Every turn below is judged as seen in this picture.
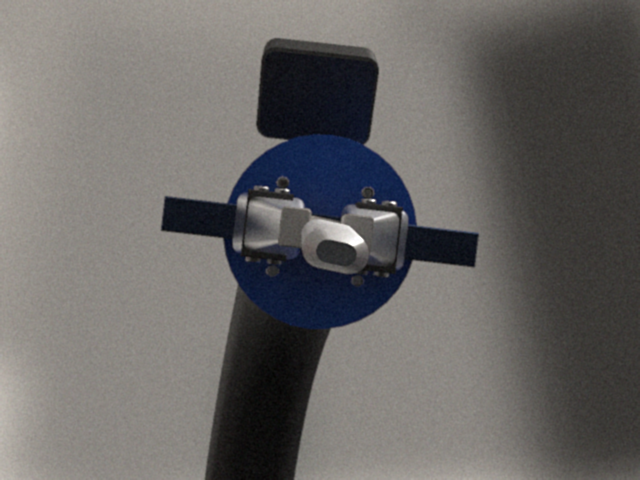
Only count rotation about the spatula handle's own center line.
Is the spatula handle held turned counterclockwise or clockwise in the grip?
Clockwise
